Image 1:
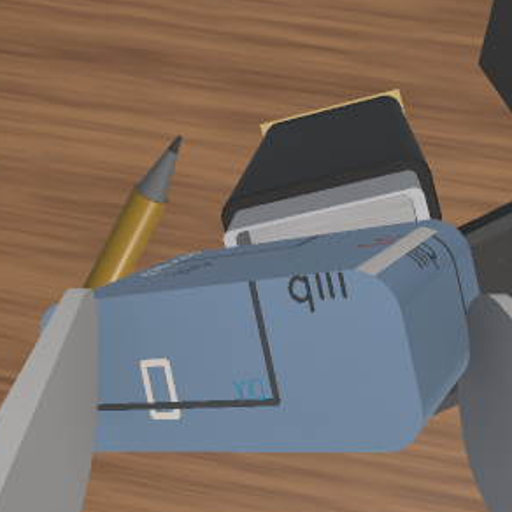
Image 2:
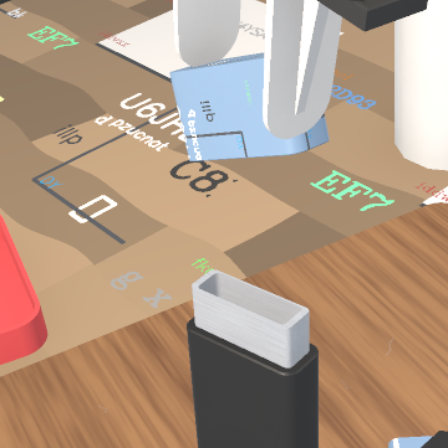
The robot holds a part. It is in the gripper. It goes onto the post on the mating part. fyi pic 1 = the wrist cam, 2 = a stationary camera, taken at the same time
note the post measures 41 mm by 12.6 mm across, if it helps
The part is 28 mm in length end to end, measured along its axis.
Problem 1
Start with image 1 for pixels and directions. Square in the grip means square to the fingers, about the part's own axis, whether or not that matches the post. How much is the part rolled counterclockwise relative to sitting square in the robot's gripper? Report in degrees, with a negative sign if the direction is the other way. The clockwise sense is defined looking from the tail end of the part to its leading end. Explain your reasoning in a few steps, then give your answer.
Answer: Across its leading end, its midline runs from [296, 237] to [324, 366]
Square in the fingers, that would run from [312, 237] to [308, 365]
So it's rolled about 15° counterclockwise
Answer: 15
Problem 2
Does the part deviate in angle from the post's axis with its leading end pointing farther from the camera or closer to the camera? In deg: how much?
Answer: Farther, 2°
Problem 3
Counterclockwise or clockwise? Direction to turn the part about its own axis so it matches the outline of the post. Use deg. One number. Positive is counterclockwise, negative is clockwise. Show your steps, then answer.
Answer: Across its leading end, its midline runs from [296, 237] to [324, 366]
Matched to the post, that would run from [295, 237] to [324, 366]
So it's rolled about 1° clockwise
Answer: 1
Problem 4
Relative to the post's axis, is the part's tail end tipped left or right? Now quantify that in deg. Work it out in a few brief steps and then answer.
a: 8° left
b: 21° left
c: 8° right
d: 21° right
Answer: Leading end at [310, 302]
20 mm back along its center line: [241, 346]
If it were straight, that would be at [302, 365]
The difference has a component of 62.8 px left
At about 8.64 px/mm, that's 62.8 / 8.64 = 7.3 mm
Its tail end leans asin(7.3 / 20) = 21° that way, so its leading end points right
Answer: b
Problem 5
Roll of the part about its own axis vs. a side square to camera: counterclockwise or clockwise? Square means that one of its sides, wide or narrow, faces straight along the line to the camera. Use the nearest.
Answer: Clockwise
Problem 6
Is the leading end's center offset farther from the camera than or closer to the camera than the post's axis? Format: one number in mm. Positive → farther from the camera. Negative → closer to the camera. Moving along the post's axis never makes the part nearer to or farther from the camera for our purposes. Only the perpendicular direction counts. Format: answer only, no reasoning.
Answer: -6.4
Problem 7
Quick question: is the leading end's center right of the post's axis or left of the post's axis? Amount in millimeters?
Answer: Left, 1.8 mm
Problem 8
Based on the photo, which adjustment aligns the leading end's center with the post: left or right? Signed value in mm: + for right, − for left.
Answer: 1.8
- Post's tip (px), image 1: [327, 239]
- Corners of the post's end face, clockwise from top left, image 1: [221, 232], [421, 185], [437, 246], [238, 290]
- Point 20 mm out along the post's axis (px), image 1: [324, 272]
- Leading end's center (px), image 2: [256, 151]
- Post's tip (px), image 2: [248, 297]
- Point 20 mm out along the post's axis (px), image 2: [246, 247]
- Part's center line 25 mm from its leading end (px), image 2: [240, 69]
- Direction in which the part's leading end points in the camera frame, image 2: [0.22, 0.94, 0.25]
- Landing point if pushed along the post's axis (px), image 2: [262, 288]
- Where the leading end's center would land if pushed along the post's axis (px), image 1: [321, 207]
